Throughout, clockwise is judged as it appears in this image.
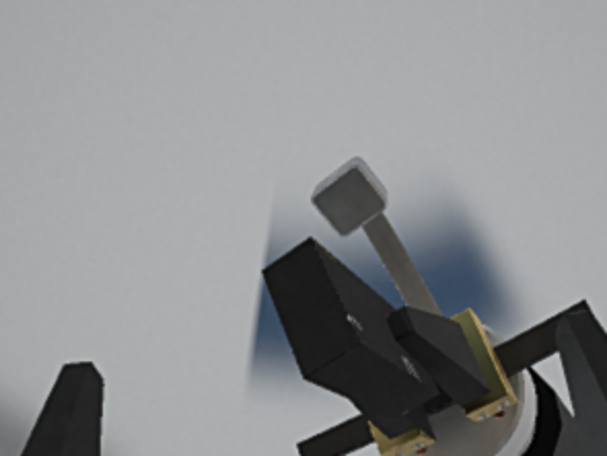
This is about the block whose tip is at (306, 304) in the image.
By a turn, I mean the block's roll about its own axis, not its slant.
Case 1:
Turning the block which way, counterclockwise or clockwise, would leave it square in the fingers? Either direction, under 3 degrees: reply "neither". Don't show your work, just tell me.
clockwise
